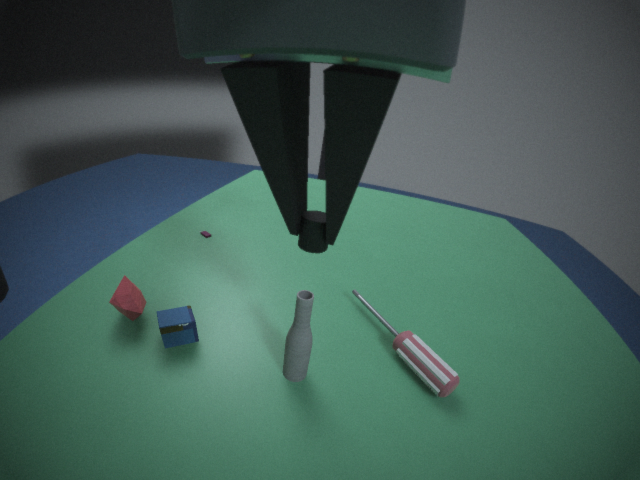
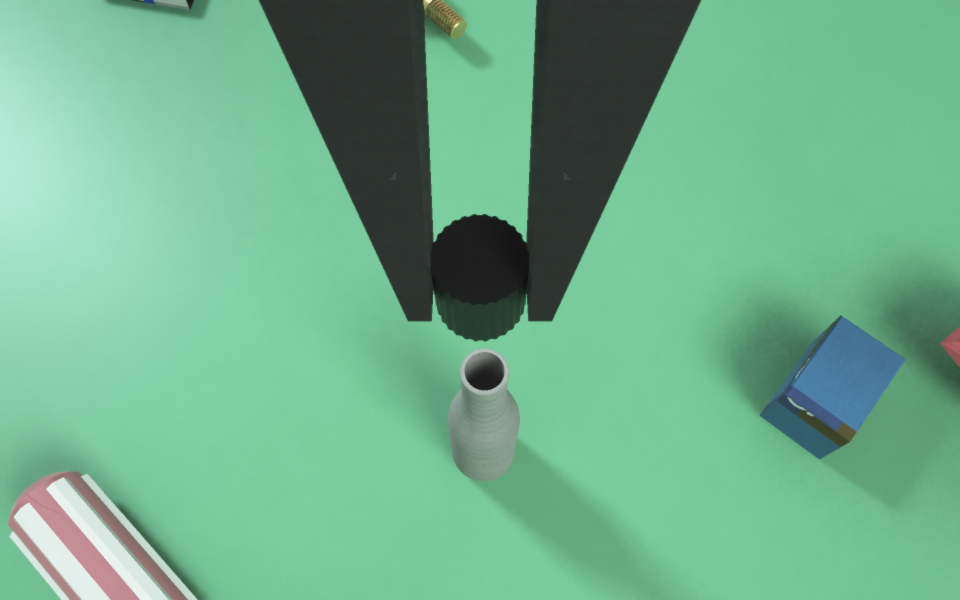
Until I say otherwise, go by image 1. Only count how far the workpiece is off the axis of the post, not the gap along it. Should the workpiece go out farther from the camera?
Yes

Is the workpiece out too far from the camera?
No

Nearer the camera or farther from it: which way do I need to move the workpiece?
Farther from it.
